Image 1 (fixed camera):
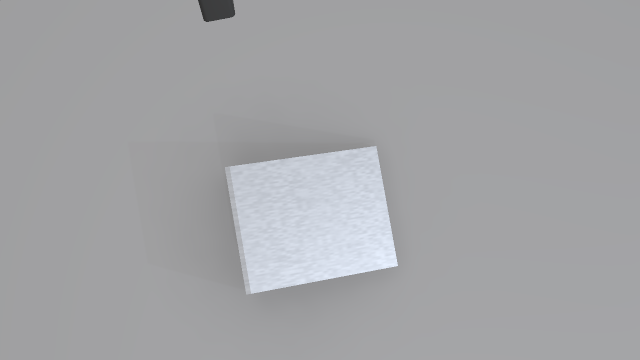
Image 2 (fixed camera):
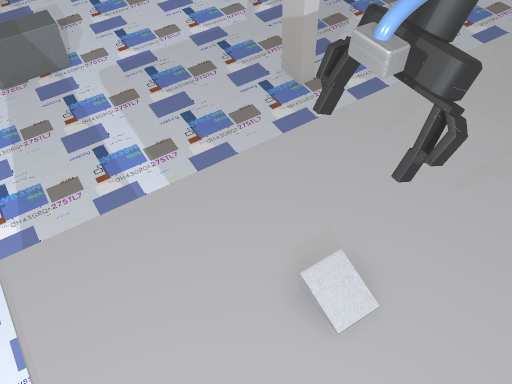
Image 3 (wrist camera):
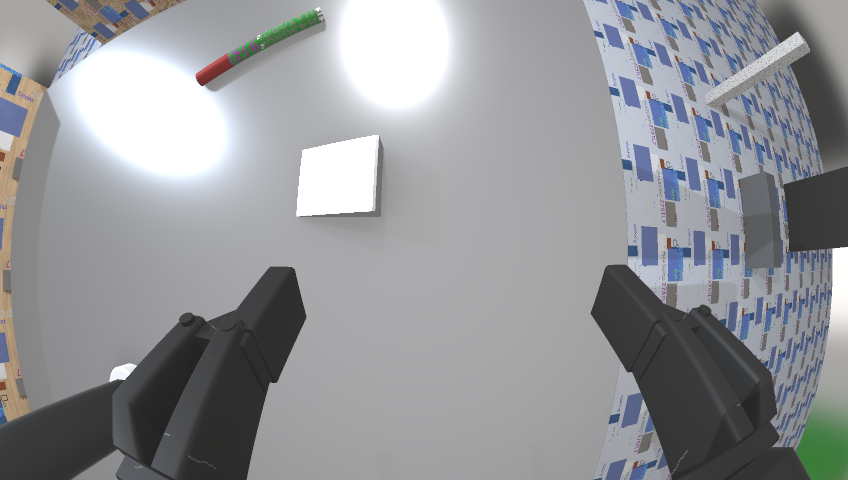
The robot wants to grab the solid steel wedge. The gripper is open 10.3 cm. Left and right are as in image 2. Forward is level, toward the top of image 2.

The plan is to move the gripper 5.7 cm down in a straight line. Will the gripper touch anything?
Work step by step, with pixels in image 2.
Path of the gripper's tip: (358, 143) to (351, 182)
Height above the table: 11.8 cm to 6.0 cm
Nothing is in the way.
Answer: No.
